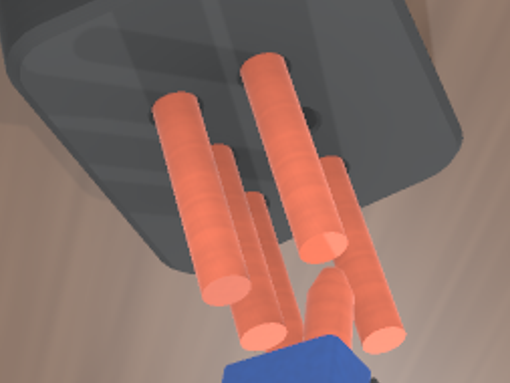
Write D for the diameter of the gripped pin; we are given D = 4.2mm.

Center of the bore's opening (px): [296, 125]
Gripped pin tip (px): [332, 274]
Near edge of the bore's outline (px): [291, 111]
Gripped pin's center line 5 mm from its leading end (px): [328, 320]
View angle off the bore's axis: 51°
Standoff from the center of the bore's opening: 18.1 mm
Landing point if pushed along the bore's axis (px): [281, 123]
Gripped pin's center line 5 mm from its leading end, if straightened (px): [347, 320]

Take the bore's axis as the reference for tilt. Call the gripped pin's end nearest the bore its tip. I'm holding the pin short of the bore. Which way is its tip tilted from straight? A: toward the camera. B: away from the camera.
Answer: B

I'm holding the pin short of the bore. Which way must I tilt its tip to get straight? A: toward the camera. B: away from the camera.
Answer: A

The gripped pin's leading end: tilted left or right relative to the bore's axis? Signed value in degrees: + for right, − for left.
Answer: 18

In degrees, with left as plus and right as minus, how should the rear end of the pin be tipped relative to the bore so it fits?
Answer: -18°
